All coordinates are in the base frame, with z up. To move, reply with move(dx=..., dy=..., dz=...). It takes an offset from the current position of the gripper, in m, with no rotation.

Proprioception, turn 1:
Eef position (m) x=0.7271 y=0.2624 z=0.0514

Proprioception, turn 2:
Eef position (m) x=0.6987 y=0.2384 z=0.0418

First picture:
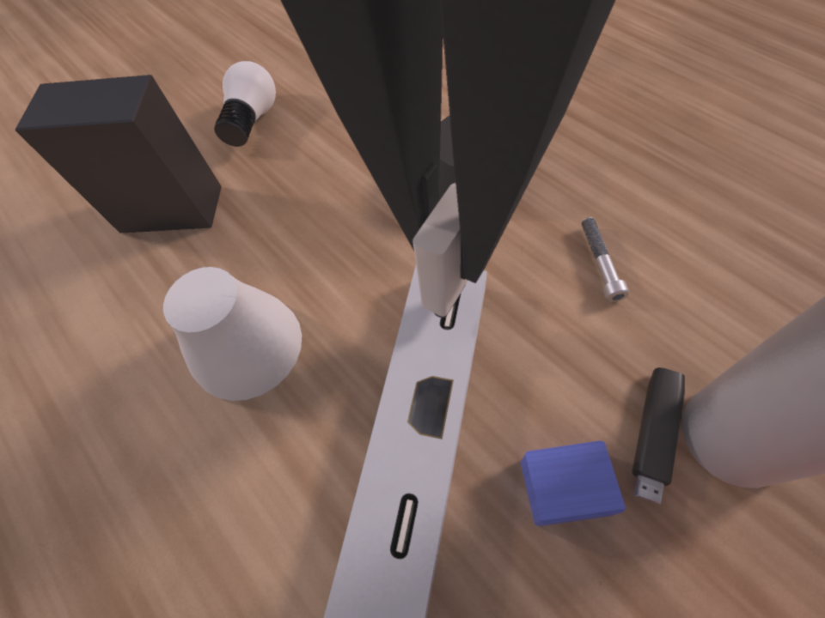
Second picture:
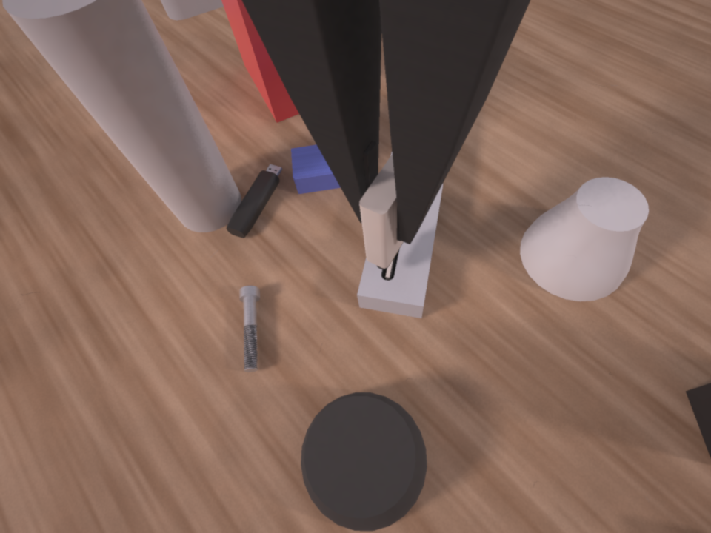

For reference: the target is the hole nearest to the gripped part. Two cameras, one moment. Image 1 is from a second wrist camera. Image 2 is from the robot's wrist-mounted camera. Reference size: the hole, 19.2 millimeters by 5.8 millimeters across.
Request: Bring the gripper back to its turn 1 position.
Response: move(dx=0.0284, dy=0.0240, dz=0.0096)
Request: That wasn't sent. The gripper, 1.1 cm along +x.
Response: move(dx=0.0110, dy=0.0000, dz=0.0000)
